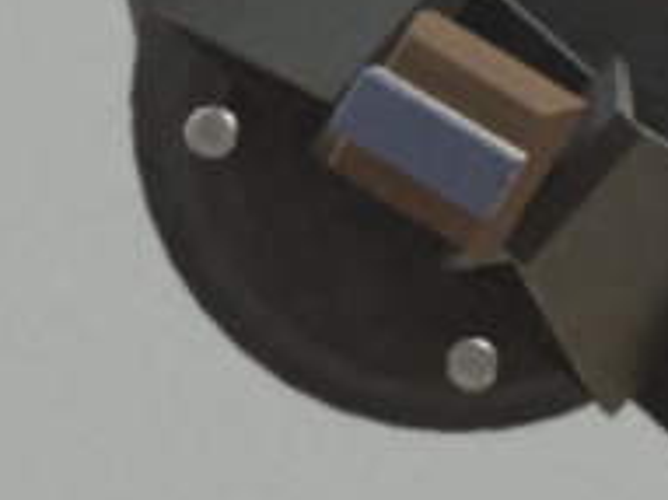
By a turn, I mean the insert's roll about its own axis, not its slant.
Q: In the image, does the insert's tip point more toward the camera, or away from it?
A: toward
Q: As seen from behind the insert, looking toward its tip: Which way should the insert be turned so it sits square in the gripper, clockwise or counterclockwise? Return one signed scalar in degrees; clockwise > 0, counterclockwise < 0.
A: -11
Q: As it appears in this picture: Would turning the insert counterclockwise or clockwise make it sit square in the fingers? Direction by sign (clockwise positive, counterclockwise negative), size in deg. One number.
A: 11
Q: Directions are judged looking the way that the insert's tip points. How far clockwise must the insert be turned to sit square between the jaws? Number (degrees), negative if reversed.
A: -11
